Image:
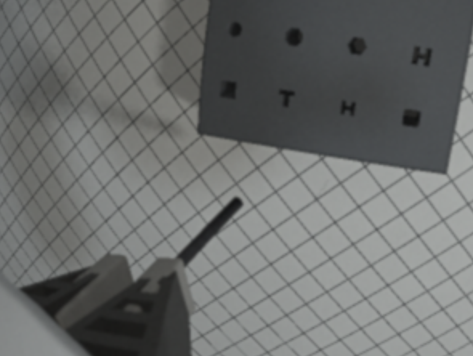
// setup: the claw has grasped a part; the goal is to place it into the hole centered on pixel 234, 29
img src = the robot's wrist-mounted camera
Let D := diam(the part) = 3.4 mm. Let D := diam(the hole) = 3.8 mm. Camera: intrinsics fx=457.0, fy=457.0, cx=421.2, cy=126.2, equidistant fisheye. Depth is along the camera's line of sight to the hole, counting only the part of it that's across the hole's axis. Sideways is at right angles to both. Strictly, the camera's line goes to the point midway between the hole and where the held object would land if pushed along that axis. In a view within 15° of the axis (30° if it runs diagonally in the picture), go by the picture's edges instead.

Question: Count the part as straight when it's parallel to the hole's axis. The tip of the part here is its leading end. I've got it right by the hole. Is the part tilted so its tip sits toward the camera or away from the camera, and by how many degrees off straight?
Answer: Tip toward the camera, 23°
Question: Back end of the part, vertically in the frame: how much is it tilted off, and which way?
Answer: 6°, down
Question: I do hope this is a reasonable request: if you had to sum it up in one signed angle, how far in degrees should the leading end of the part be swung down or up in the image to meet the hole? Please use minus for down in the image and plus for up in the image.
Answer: -6°
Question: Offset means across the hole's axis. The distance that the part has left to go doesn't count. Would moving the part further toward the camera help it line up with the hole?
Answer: Yes
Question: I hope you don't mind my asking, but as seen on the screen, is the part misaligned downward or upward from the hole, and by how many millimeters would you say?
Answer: Downward, 39 mm
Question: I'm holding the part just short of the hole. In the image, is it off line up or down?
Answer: down
